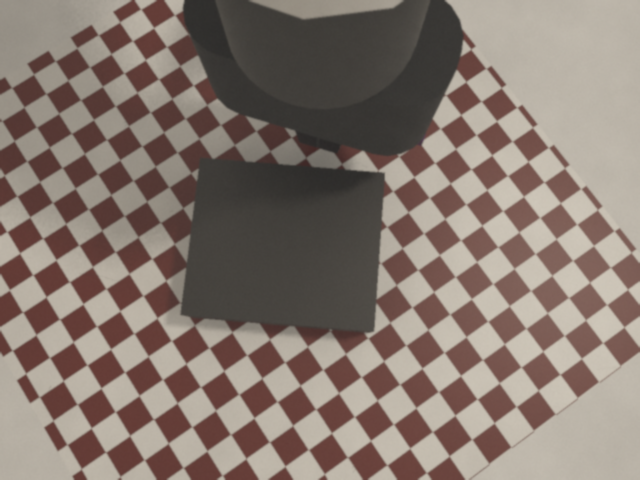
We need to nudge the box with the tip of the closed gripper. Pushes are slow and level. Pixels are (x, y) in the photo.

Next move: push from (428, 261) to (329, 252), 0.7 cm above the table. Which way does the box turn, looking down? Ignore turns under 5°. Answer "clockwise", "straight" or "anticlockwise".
straight
